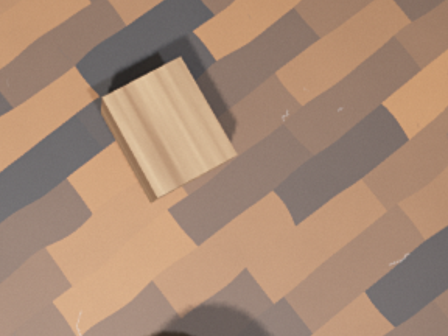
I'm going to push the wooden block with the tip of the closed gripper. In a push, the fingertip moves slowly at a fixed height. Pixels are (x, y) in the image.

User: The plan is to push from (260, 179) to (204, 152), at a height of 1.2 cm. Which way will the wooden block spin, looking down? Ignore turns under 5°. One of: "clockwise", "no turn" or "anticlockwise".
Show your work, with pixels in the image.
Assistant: In the image, it goes mostly left.
The center of mass is at (165, 132).
The push's line passes through the center of mass.
Pushing left, through the center of mass, slides it with almost no turn.
Answer: no turn
